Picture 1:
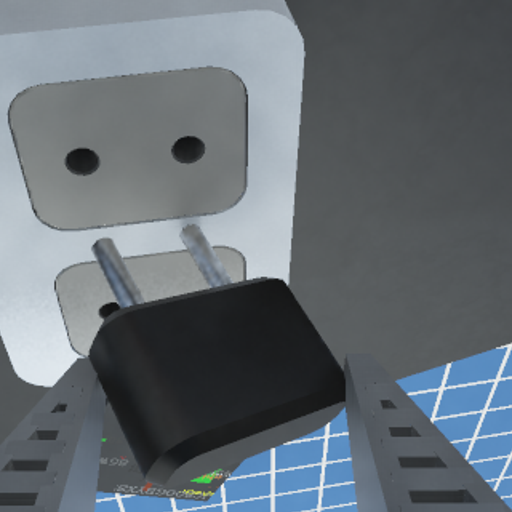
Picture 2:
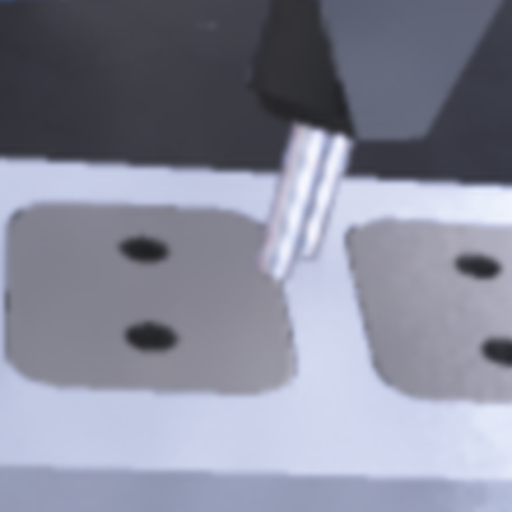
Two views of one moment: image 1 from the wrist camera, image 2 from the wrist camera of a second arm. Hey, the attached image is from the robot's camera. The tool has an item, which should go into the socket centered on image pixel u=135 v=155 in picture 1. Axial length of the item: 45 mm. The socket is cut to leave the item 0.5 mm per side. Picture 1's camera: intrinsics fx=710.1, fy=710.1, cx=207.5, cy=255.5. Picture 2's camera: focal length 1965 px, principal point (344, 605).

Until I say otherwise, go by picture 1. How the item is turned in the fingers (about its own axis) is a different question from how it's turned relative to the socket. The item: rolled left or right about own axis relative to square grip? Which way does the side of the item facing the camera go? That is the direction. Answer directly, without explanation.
right
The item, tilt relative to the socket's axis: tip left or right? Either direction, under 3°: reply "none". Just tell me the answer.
left
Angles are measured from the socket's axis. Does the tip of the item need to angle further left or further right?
Further right
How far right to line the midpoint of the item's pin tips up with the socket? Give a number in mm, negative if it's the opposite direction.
0
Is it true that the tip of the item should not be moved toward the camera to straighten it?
Yes
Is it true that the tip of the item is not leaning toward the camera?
No
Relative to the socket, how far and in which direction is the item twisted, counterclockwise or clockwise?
It's twisted 20° clockwise.
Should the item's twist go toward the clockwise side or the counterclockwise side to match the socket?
counterclockwise
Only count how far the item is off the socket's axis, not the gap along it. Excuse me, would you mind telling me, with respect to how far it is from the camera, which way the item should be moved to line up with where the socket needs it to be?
Nearer the camera
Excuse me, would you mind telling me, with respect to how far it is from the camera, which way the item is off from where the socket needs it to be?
Too far from the camera
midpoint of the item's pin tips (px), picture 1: (146, 236)
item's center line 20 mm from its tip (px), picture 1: (193, 320)
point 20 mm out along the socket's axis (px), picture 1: (144, 231)
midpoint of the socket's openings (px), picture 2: (147, 291)
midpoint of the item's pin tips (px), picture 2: (286, 265)
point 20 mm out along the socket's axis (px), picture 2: (159, 136)
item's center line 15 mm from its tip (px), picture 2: (322, 140)
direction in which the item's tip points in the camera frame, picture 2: [-0.29, 0.90, 0.32]
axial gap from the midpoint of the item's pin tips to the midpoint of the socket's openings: 4 mm
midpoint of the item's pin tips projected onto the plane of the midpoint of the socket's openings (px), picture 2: (282, 297)
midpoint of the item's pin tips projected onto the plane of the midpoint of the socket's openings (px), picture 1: (144, 221)
